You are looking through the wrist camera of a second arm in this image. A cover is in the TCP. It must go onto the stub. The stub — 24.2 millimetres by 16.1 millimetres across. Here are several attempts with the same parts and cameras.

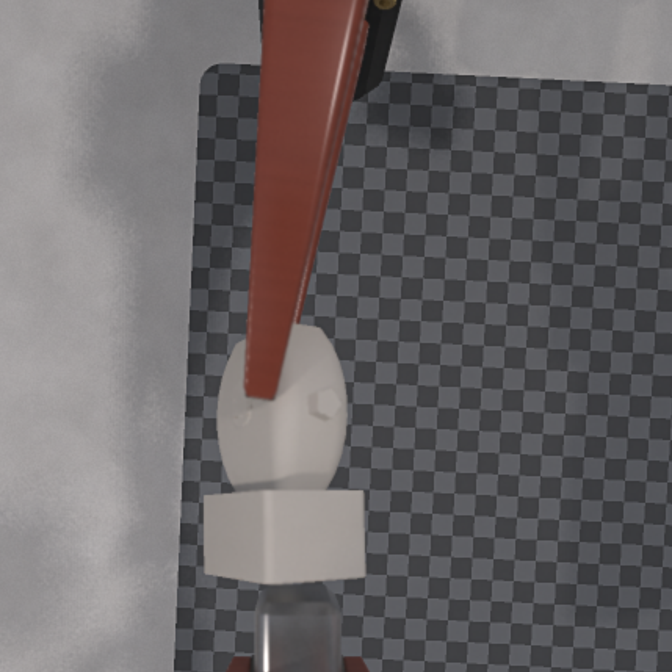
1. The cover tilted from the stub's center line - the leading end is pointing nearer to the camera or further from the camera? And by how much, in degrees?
nearer, 3.6°
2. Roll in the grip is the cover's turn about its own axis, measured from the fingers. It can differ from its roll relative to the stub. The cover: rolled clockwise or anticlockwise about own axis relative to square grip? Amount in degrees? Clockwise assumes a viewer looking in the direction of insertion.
anticlockwise, 29.7°
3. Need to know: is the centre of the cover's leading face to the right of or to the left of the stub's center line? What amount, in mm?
left, 3.4 mm

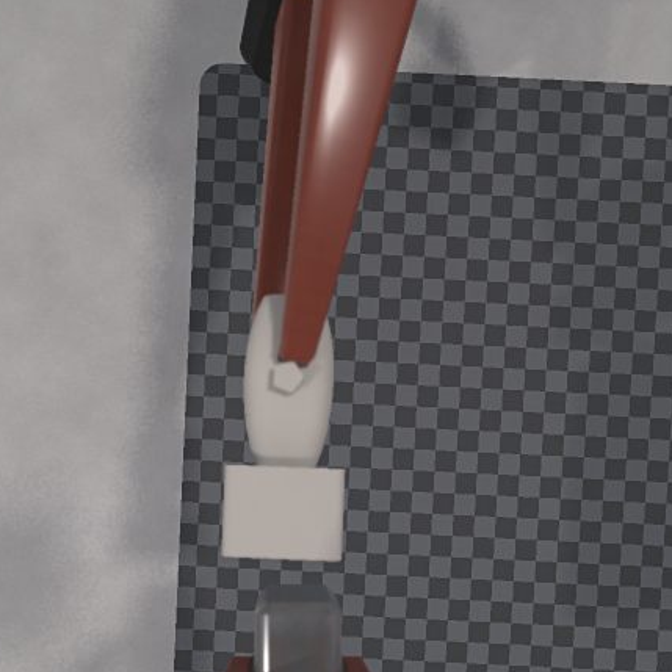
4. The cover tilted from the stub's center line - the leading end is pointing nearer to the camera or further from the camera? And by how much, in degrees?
nearer, 0.1°
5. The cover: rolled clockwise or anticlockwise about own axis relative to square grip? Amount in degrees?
clockwise, 13.0°
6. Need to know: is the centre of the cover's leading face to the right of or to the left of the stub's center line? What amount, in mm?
left, 2.8 mm

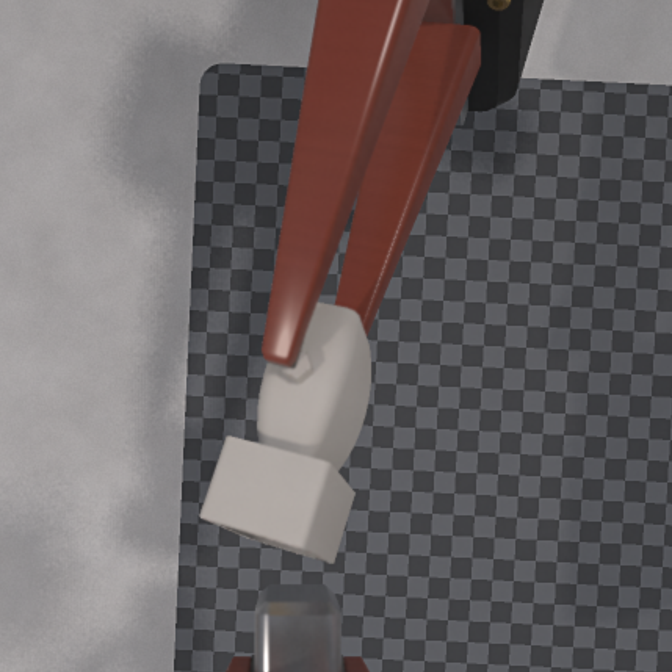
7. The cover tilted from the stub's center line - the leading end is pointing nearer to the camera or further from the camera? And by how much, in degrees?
nearer, 8.6°
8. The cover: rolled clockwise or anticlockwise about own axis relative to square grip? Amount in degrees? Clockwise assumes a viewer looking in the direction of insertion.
clockwise, 1.2°
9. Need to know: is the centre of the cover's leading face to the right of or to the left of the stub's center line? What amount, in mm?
left, 5.4 mm

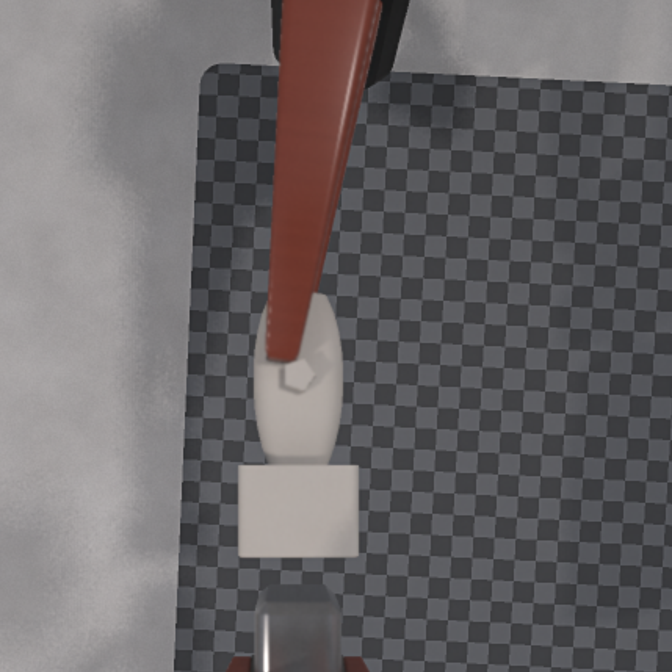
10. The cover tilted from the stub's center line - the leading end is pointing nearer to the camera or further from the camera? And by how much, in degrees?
0.0°
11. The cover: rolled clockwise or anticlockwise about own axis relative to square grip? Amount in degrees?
0.0°
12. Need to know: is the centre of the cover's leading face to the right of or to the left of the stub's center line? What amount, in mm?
0.0 mm

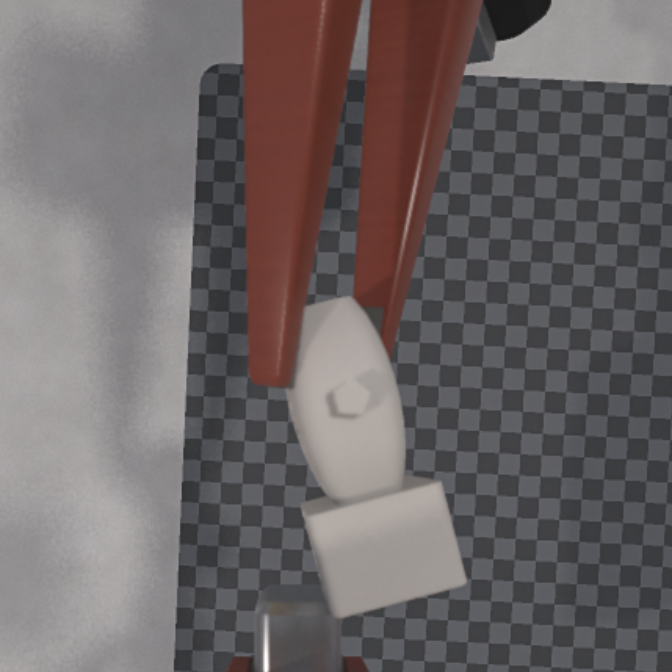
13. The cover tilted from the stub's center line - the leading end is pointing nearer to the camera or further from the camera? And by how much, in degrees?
further, 3.0°
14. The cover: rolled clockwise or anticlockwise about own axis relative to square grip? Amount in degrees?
anticlockwise, 28.0°
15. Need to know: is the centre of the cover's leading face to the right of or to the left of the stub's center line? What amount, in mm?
right, 16.4 mm

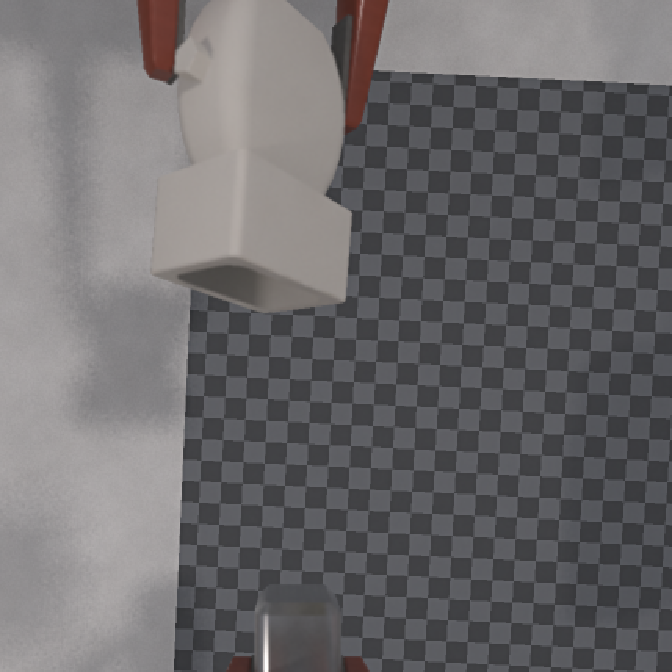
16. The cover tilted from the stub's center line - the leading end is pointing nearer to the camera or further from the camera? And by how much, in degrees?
0.0°
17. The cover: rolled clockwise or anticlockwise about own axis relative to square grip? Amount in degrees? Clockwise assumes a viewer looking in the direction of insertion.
anticlockwise, 20.8°
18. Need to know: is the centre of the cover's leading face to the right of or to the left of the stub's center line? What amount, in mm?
left, 8.7 mm
